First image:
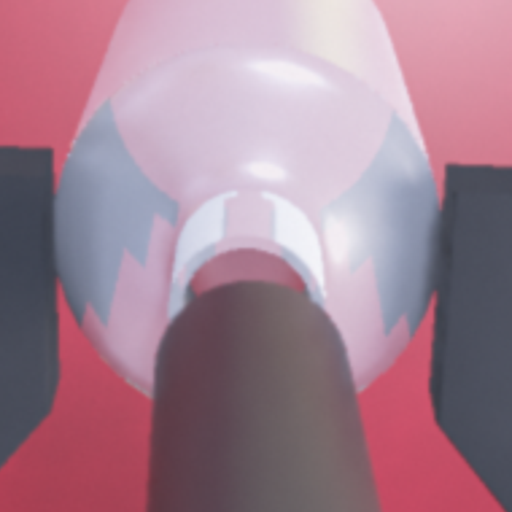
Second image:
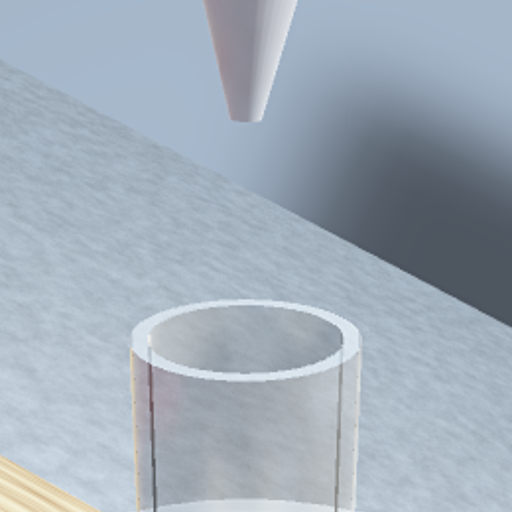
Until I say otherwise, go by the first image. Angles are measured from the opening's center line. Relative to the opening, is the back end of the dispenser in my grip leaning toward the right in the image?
Yes
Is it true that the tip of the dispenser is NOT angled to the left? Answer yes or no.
no
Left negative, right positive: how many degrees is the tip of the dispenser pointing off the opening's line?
-2°
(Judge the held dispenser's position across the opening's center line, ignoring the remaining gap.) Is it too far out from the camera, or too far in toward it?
Too far in toward the camera, 5.1 mm.
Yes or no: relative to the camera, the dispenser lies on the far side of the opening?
No
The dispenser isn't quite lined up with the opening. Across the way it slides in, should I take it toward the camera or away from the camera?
away
